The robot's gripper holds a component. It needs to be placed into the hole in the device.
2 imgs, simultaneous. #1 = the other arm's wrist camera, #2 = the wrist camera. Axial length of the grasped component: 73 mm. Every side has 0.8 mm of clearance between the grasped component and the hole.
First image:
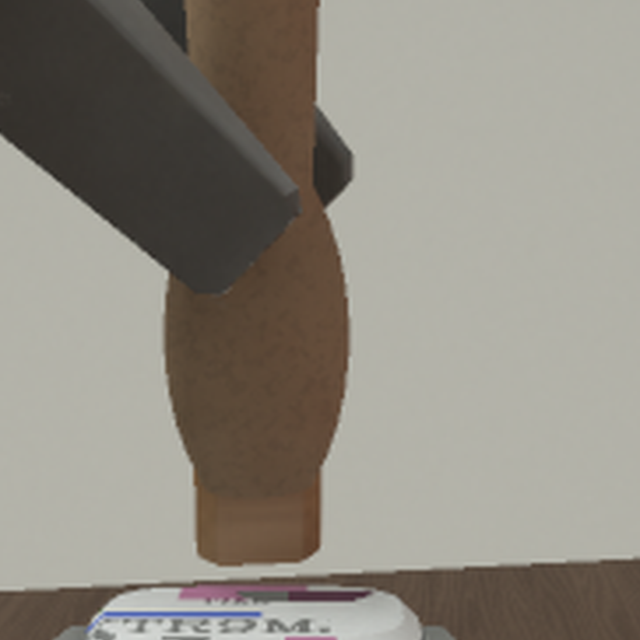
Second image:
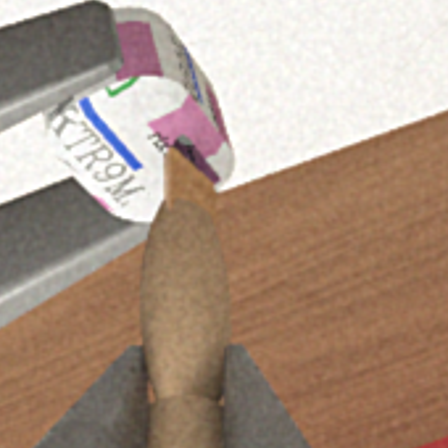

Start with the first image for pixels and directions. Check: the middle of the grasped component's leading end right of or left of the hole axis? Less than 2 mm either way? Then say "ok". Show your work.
Tip at (259, 559), hole at (304, 596)
Gap along the axis ≈ 3.9 mm
Pushed straight in, it lands at (260, 596)
Its miss has a component of 44.1 px left
Scale that way ≈ 9.81 px/mm
Offset = 44.1 / 9.81 = 4.5 mm
=> Left
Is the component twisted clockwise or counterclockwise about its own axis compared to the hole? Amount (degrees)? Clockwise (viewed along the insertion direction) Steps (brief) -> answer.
Across its tip, its midline runs from (201, 562) to (317, 556)
Matched to the hole, that would run from (201, 558) to (318, 559)
So it's rolled about 7° counterclockwise
=> Counterclockwise, 7°
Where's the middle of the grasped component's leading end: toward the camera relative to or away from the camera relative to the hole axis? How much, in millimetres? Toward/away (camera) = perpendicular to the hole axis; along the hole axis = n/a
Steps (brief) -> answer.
The first image: tip at (259, 559), hole at (304, 596)
The second image: tip at (186, 167), hole at (192, 163)
Let g be the gap along the axis, d the offset away from the first image's camera, and s the offset to the right in the first image
s ≈ -4.5 mm
In the first image it looks 3.8 mm out along the axis: 0.97 g + 0.25 d = 3.8
In the second image it looks -1.0 mm across the axis (right is positive): 0.96 d + 0.29 s = -1.0
Solving: g = 3.8 mm, d = 0.3 mm
=> Away, 0.3 mm
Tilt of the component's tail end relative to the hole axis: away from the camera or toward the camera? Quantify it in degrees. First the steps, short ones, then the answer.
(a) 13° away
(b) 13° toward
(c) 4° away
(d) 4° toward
If it were straight, the component would be seen about 77° from end-on
It's seen about 64° from end-on
Its tail end leans 77 - 64 = 13° toward the camera, so its tip points away from the camera
=> b
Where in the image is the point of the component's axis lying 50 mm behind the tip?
(252, 61)
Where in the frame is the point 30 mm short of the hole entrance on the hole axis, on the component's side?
(302, 302)
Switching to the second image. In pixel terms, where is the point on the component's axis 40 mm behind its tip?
(186, 419)
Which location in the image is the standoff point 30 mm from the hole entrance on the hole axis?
(236, 326)
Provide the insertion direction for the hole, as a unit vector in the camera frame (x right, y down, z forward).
[-0.19, -0.81, 0.56]
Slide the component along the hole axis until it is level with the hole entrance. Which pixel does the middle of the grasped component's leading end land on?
(180, 147)
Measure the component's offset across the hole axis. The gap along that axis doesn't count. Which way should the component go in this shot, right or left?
It should go right.
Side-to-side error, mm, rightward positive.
-1.0 mm
